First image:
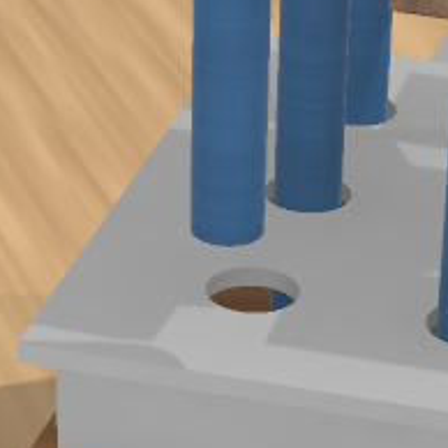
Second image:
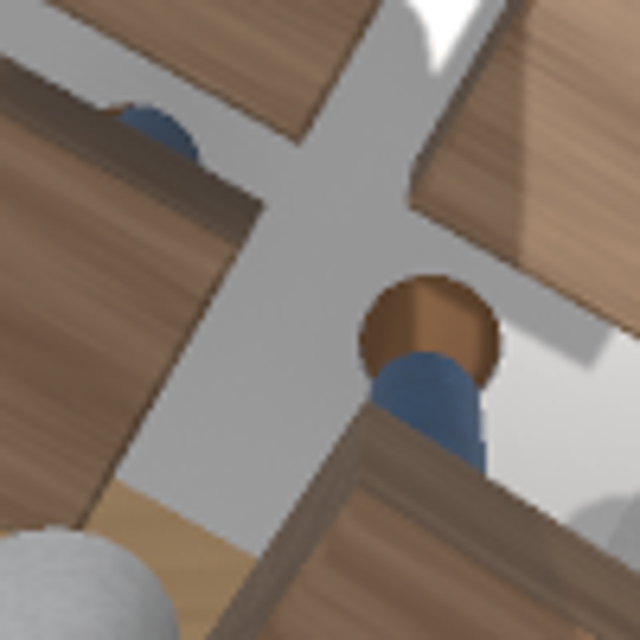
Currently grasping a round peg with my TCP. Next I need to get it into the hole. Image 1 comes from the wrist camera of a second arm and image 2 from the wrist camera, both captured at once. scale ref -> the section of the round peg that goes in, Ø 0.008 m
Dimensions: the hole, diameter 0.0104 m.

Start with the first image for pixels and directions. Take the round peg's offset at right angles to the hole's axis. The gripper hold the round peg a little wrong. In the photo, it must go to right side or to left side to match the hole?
Right side
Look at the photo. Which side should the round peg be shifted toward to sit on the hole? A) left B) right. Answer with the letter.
B
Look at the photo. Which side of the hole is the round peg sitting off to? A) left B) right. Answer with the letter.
A
